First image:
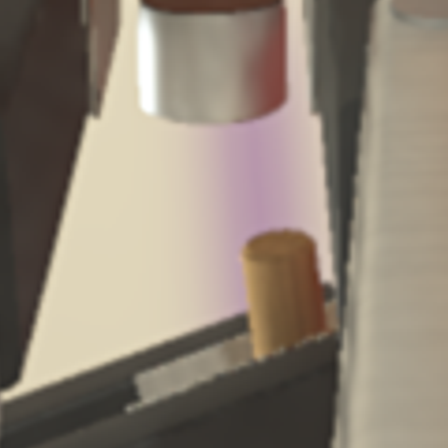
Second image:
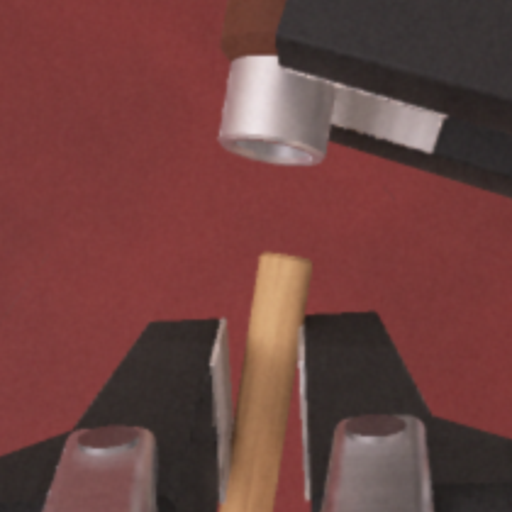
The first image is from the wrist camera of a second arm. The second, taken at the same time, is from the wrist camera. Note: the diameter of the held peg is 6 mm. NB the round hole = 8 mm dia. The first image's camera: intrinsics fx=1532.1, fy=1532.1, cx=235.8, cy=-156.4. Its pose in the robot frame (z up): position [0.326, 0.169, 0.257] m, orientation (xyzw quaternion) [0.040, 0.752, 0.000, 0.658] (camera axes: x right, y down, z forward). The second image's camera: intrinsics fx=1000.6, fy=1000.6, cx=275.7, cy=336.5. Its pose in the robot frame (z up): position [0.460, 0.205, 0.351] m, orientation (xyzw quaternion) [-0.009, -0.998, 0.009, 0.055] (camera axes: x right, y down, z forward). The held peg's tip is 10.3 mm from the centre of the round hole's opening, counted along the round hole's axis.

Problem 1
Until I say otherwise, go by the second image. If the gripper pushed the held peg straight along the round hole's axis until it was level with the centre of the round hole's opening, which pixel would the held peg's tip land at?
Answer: (301, 166)

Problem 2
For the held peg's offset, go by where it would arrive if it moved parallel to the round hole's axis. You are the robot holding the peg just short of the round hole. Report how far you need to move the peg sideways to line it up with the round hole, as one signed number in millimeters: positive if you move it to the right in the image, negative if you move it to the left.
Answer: -4 mm

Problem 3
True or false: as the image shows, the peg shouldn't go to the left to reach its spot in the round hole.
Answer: False

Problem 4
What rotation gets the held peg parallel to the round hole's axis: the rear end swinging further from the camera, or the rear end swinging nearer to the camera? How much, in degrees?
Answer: nearer, 6 degrees

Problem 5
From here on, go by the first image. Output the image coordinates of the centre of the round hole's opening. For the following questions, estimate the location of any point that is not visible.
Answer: (215, 104)

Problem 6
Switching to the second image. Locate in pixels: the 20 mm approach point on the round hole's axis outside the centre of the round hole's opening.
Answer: (241, 333)

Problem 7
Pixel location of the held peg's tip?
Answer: (287, 255)

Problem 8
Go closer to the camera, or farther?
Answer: Closer.

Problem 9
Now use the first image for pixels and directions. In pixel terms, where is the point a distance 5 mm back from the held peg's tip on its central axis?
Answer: (285, 301)

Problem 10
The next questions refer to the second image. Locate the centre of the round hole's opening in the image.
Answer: (271, 152)

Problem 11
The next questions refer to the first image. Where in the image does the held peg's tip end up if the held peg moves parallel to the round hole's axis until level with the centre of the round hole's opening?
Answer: (274, 114)

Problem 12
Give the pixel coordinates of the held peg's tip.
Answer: (277, 241)

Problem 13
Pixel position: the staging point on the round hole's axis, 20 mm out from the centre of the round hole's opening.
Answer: (222, 341)

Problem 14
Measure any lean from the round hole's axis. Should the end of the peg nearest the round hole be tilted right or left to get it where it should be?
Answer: right

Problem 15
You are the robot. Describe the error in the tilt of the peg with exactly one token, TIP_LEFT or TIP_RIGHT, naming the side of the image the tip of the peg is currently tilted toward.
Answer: TIP_LEFT

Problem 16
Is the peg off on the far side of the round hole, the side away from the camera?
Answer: No

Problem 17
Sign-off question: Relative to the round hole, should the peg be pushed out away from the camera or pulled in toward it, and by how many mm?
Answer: Out away from the camera, 3 mm
